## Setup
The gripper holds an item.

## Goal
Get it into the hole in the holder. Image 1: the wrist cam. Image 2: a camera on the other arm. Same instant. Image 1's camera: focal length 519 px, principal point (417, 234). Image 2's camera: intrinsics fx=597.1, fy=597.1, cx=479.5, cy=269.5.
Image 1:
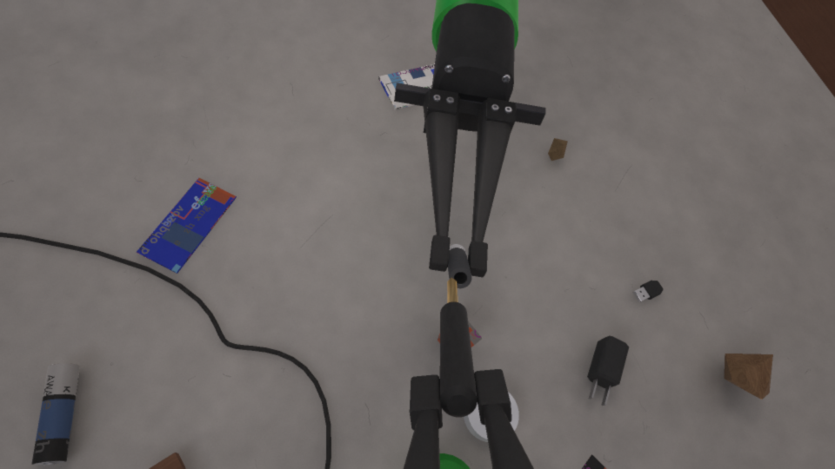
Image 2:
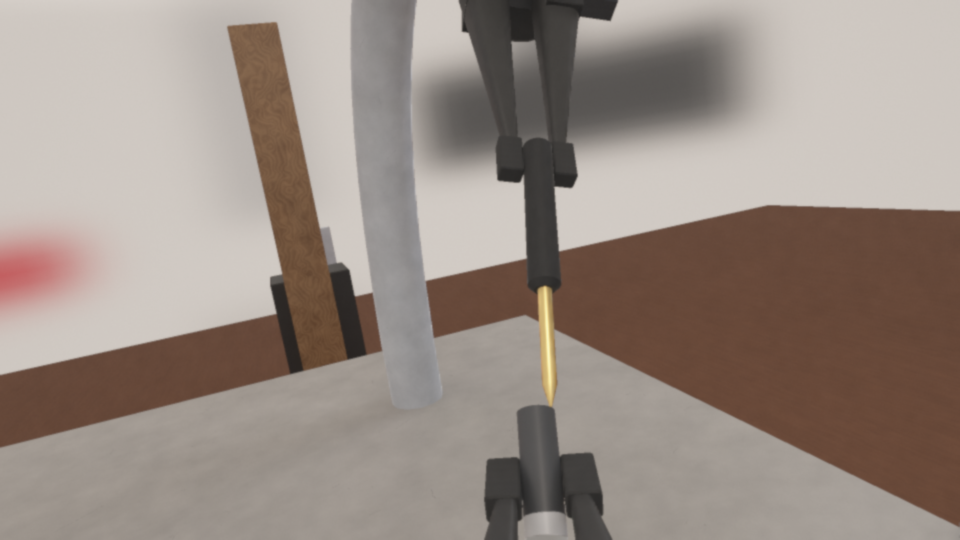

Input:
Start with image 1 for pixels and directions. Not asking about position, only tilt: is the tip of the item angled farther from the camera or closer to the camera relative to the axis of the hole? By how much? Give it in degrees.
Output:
3° farther
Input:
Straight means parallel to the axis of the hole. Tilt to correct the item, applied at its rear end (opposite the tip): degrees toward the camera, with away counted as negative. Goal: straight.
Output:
-3°
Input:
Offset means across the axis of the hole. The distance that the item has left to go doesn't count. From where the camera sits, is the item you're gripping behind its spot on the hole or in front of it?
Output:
In front
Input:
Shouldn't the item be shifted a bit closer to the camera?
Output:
No
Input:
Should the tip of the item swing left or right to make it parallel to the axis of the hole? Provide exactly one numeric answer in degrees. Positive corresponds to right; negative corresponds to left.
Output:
-2
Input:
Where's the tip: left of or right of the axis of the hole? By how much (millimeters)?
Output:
4.1 mm left
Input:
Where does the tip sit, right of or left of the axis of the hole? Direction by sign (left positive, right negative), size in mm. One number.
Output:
4.1
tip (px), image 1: (451, 278)
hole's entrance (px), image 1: (460, 278)
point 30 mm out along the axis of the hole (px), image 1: (465, 306)
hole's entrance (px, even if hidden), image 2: (535, 412)
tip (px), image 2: (550, 407)
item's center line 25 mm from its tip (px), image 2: (546, 327)
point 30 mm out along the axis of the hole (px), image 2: (527, 319)
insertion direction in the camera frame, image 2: [0.03, 0.82, -0.57]
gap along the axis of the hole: 1.2 mm
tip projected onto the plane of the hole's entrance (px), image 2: (551, 411)
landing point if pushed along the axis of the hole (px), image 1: (451, 277)
